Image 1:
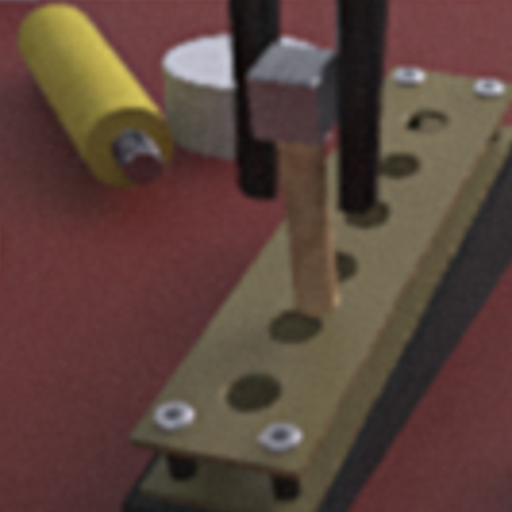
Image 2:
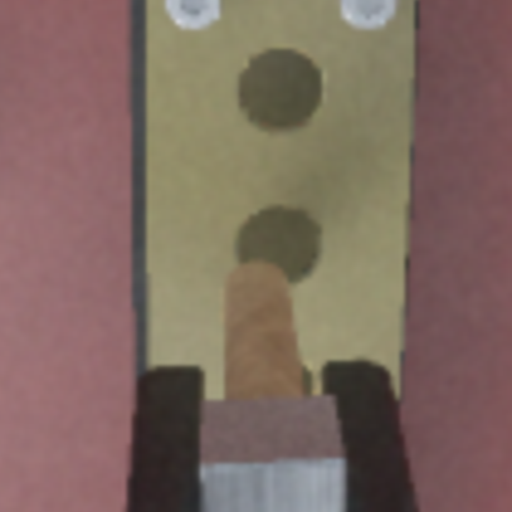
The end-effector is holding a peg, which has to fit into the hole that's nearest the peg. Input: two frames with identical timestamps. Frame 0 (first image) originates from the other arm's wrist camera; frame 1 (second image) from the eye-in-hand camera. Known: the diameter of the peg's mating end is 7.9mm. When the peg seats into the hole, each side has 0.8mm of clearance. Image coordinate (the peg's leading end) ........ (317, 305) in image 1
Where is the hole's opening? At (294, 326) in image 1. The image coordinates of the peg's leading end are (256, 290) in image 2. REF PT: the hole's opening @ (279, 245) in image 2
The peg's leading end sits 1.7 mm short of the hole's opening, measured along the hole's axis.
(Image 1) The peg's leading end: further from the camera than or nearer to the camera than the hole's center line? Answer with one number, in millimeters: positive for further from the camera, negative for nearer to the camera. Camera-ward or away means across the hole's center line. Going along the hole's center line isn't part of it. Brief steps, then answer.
Image 1: leading end at (317, 305), hole at (294, 326)
Image 2: leading end at (256, 290), hole at (279, 245)
Let g be the gap along the axis, d the offset away from image 1's camera, and s the offset to the right in image 1
s ≈ 4.6 mm
In image 1 it looks 3.4 mm out along the axis: 0.77 g + 0.63 d - 0.01 s = 3.4
In image 2 it looks 4.8 mm out along the axis: 0.34 g + 0.89 d + 0.28 s = 4.8
Solving: g = 1.8 mm, d = 3.3 mm
Final answer: 3.3
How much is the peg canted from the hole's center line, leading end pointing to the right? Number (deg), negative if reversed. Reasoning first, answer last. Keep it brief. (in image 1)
Leading end at (317, 305)
50 mm back along its center line: (294, 74)
If it were straight, that would be at (292, 73)
The difference has a component of 1.3 px to the right
At about 6.13 px/mm, that's 1.3 / 6.13 = 0.2 mm
Its rear end leans asin(0.2 / 50) = 0° that way
Final answer: 0
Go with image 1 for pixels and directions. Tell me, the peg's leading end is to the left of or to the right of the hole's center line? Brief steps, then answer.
Leading end at (317, 305), hole at (294, 326)
Gap along the axis ≈ 1.7 mm
Pushed straight in, it lands at (317, 312)
Its miss has a component of 25.1 px to the right
Scale that way ≈ 5.49 px/mm
Offset = 25.1 / 5.49 = 4.6 mm
Final answer: right
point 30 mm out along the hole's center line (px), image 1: (278, 193)
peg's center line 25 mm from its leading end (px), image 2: (263, 383)
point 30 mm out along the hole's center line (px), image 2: (294, 351)
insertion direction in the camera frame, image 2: [0.00, -0.17, 0.98]
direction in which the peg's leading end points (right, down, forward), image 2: [0.01, -0.17, 0.98]
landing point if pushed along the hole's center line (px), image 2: (255, 285)
